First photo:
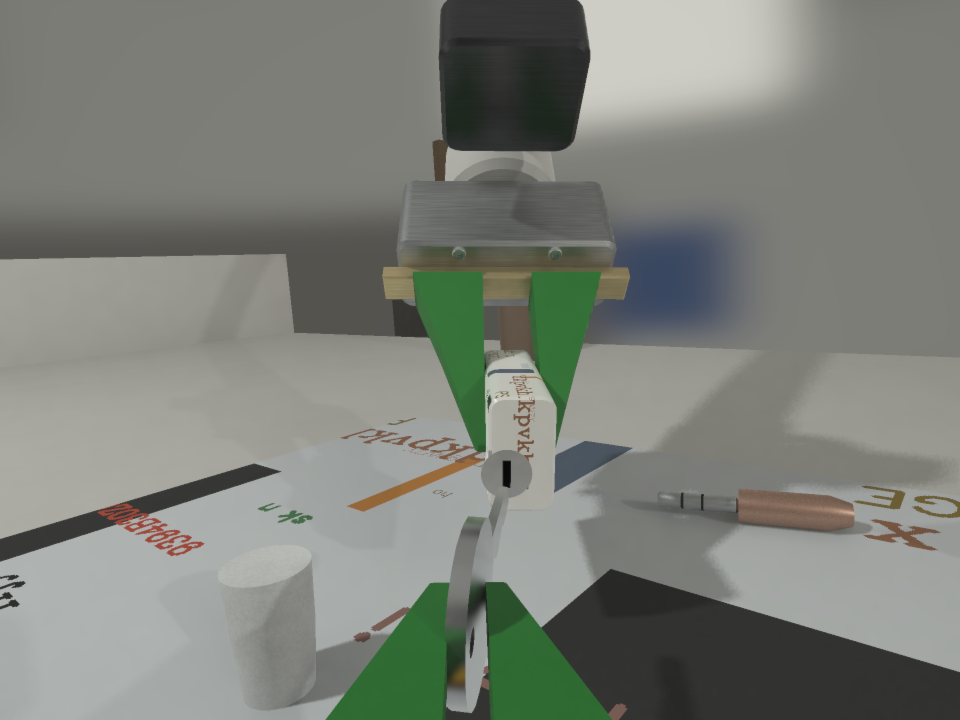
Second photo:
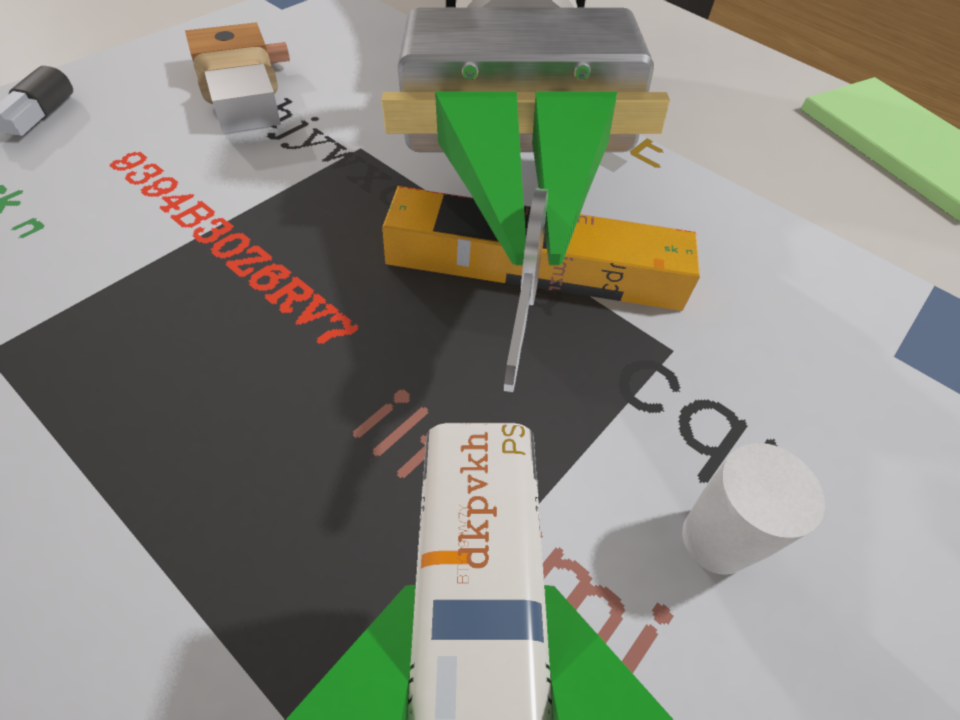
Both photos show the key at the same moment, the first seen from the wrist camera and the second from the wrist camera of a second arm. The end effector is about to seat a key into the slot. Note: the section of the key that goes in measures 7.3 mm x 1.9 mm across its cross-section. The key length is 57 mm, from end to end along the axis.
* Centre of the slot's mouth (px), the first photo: [506, 474]
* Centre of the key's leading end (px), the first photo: [504, 496]
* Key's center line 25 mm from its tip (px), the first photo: [488, 551]
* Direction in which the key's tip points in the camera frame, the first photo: [0.16, -0.18, 0.97]
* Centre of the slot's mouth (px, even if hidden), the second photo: [501, 484]
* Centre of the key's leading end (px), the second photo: [508, 388]
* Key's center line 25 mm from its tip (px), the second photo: [524, 300]
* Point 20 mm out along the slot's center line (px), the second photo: [499, 396]
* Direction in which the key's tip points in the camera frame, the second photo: [-0.18, 0.77, -0.62]
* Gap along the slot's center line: 20.0 mm
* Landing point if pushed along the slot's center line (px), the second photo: [512, 476]
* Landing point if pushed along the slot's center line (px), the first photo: [499, 463]

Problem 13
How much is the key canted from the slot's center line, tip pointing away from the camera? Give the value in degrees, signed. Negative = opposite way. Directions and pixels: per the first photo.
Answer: 3

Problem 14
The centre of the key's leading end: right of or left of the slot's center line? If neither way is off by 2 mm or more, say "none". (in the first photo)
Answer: none

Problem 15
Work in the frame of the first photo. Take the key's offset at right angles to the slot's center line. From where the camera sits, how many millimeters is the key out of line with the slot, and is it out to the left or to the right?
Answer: 1.4 mm, to the left

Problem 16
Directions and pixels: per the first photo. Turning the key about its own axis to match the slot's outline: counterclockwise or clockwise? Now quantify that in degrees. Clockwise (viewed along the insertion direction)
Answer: 0°

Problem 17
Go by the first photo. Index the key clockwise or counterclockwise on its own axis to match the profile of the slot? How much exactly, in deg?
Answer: 0°

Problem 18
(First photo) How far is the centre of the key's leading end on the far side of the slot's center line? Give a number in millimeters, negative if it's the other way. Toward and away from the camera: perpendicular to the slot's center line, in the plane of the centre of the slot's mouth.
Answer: -3.1

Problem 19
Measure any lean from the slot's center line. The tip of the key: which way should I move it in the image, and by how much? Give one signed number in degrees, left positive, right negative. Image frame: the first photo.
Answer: 10°
